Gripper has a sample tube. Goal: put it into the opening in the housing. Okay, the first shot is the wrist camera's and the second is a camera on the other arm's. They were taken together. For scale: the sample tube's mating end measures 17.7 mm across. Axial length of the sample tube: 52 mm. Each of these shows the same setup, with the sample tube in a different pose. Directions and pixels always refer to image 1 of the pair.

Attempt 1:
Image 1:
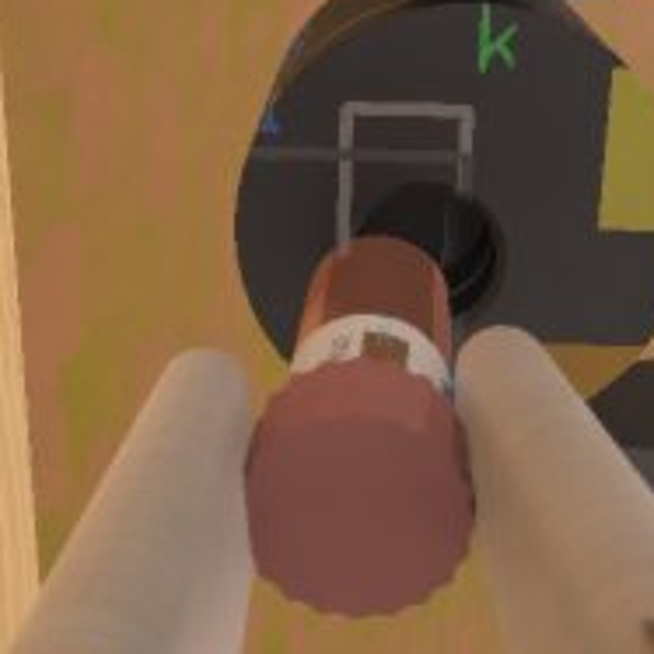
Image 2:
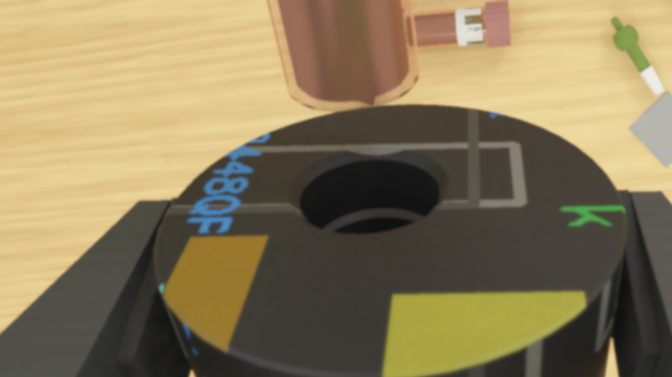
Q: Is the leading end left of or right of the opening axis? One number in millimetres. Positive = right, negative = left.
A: -6.3

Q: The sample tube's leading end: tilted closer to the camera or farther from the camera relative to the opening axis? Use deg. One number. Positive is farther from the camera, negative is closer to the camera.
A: -2.7
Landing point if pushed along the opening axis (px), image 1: (378, 267)
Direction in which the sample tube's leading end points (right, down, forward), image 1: [0.09, -0.39, 0.92]

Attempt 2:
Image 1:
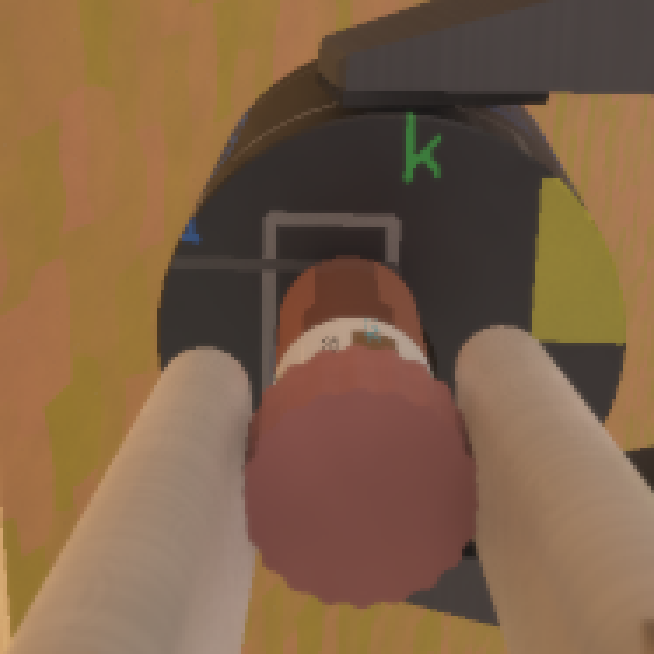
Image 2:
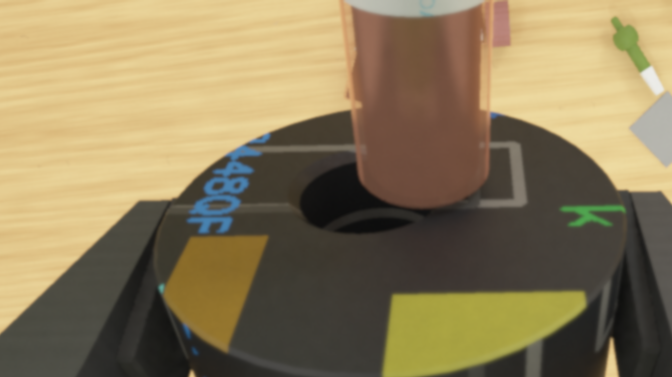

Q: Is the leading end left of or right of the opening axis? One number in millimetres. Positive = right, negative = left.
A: -0.9

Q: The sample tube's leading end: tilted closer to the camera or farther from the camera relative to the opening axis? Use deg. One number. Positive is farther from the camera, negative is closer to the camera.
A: +1.6
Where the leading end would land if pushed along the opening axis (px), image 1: (348, 317)
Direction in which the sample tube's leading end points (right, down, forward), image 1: [0.01, -0.29, 0.96]

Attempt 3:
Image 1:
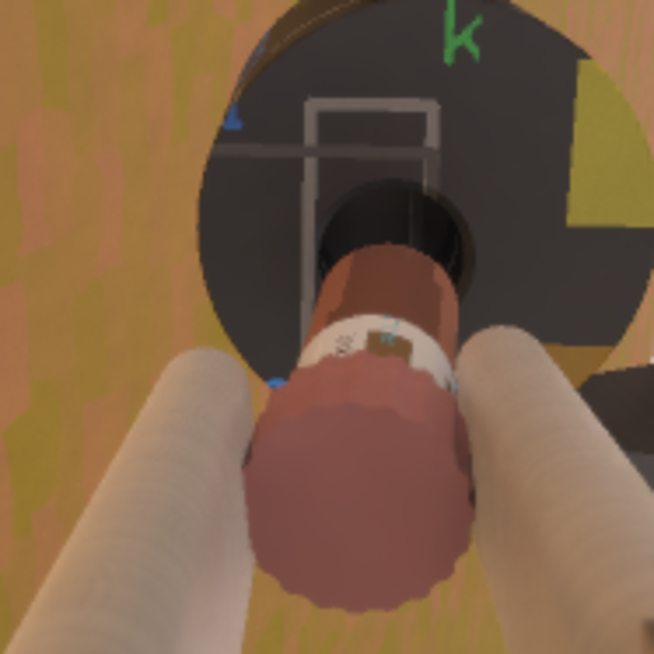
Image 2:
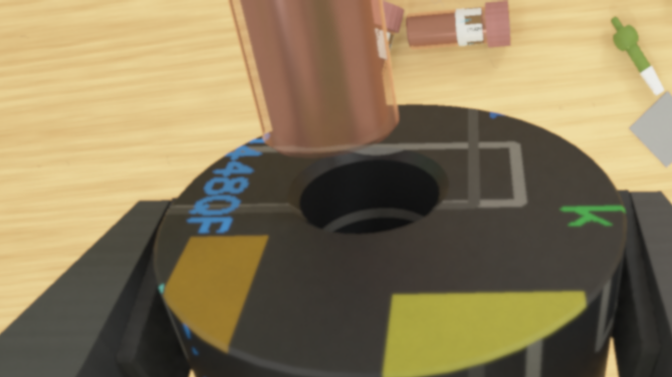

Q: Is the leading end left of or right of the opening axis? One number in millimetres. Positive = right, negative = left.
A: -1.5

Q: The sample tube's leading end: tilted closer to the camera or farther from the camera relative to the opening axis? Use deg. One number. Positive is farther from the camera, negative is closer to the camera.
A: -2.2
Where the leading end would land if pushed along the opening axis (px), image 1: (385, 288)
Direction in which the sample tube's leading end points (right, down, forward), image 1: [0.12, -0.35, 0.93]
